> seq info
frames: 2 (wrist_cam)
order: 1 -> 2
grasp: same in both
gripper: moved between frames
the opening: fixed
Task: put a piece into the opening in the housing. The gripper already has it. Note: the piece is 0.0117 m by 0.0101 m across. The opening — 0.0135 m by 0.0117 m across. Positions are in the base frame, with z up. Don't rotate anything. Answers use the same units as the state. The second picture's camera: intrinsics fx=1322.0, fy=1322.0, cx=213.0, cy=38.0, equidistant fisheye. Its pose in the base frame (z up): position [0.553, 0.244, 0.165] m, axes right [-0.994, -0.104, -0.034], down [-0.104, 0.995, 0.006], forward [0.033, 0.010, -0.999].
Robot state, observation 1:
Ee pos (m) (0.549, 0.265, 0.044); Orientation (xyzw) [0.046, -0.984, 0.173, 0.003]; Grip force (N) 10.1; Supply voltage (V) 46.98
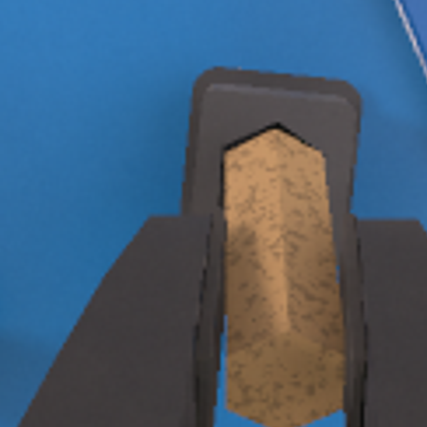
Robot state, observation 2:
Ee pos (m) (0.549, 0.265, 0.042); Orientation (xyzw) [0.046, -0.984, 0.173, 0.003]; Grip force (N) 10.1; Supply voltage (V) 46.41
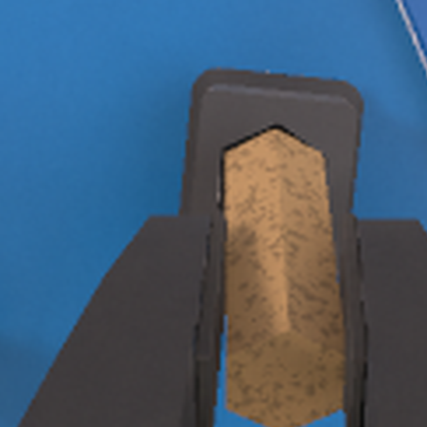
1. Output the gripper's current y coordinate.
0.265 m
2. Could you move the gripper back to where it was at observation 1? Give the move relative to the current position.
(0.000, 0.000, 0.002)
